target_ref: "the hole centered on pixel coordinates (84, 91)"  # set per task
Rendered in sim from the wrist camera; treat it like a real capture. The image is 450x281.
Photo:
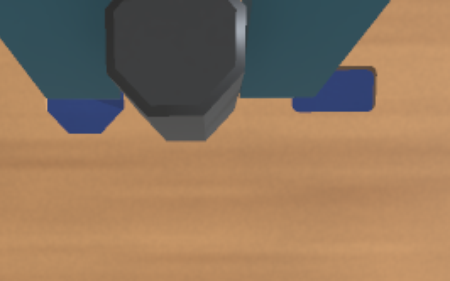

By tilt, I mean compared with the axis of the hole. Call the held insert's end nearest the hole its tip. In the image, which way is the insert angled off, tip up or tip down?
Tip up

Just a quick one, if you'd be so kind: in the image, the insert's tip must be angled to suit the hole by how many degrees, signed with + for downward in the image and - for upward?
+6°

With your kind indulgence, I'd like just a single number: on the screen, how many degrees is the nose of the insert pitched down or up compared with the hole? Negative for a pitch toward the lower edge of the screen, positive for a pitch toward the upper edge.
+6°

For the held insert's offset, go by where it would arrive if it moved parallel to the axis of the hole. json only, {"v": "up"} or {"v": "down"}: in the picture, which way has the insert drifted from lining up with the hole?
{"v": "down"}

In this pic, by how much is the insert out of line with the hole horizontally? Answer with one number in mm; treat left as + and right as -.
-14.4 mm

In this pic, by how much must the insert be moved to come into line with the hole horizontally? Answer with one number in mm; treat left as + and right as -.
+14.4 mm

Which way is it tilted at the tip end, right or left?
right

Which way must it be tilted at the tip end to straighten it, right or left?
left

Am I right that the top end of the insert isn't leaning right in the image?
Yes
